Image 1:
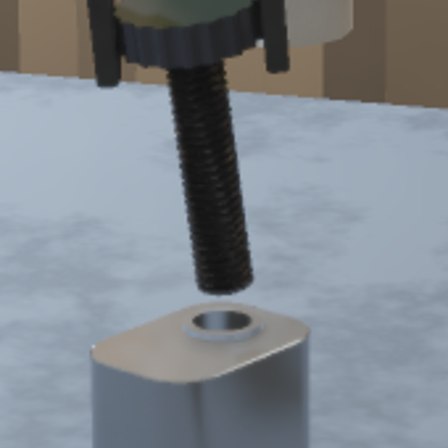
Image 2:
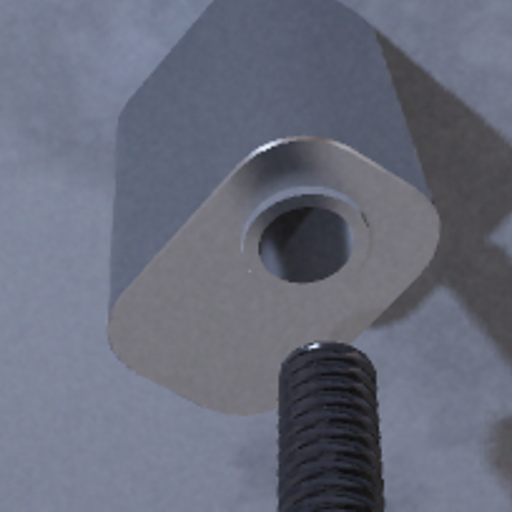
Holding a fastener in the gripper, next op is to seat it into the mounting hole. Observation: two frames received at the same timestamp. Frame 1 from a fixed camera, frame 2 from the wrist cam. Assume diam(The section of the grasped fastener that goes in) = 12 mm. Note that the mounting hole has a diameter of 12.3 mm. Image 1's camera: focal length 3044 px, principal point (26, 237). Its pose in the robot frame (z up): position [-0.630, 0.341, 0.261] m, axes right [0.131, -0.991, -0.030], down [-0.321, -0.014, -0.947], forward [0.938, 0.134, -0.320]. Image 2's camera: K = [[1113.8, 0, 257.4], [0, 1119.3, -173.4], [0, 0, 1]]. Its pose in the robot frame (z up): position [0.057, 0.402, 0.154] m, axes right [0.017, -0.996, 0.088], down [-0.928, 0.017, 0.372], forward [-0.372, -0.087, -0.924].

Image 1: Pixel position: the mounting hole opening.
(222, 320)
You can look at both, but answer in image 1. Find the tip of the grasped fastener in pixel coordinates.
(225, 284)
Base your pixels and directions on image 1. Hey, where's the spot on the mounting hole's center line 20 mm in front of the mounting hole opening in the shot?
(221, 228)
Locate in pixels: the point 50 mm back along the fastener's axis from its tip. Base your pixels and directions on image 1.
(193, 52)
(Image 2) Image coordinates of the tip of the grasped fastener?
(326, 371)
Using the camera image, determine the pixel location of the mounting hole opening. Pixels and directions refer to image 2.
(306, 245)
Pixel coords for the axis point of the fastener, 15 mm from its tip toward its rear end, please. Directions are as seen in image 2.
(331, 494)
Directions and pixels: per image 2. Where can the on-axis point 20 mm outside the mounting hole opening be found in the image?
(329, 375)
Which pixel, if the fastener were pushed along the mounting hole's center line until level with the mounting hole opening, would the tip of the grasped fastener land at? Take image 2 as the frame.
(314, 300)
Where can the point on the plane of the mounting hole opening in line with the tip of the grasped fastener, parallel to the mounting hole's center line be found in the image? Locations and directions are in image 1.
(226, 336)
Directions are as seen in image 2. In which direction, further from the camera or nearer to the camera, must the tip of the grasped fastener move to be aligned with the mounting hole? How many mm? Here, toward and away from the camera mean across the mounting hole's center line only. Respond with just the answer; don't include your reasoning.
Nearer, 9 mm
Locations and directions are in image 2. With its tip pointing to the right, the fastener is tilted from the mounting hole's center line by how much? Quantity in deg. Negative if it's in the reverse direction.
+7
